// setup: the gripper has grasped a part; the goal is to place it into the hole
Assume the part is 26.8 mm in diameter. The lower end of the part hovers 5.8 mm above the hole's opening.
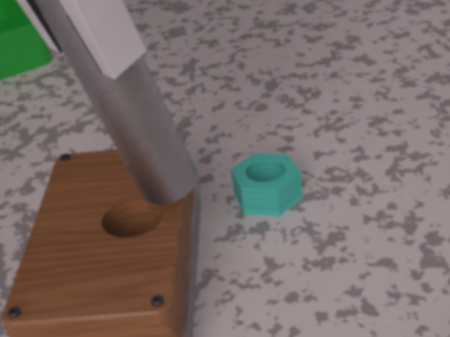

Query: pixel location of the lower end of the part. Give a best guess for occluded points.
(170, 183)
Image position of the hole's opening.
(132, 217)
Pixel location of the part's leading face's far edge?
(165, 166)
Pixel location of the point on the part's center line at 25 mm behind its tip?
(148, 141)
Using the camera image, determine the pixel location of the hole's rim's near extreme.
(135, 236)
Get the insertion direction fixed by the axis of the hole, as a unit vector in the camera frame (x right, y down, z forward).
[0.08, 0.79, 0.61]
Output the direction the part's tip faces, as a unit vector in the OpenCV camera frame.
[0.28, 0.69, 0.67]
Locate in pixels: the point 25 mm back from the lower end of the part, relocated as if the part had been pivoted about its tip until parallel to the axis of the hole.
(160, 135)
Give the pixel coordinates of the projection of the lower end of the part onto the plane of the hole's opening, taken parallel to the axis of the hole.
(172, 193)
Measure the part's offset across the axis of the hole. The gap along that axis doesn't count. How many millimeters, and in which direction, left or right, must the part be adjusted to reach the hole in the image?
19 mm, left
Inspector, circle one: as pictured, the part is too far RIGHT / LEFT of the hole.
Right
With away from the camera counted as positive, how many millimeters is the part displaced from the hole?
12 mm
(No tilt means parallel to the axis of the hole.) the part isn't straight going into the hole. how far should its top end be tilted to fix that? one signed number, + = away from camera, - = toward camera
+3°
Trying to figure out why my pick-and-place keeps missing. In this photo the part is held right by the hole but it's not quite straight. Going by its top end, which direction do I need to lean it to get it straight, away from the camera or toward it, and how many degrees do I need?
Away from the camera, 3°
